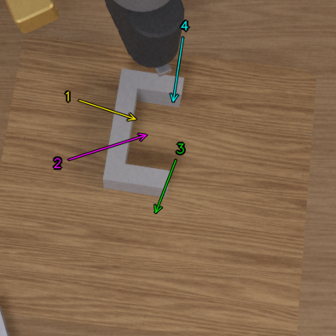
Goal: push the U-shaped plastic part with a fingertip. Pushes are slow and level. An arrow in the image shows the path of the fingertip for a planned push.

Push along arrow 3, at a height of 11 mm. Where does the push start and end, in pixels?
From (175, 159) to (155, 212)

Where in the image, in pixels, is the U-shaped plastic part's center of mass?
(135, 131)

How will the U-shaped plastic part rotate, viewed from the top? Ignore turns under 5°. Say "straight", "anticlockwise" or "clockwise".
clockwise
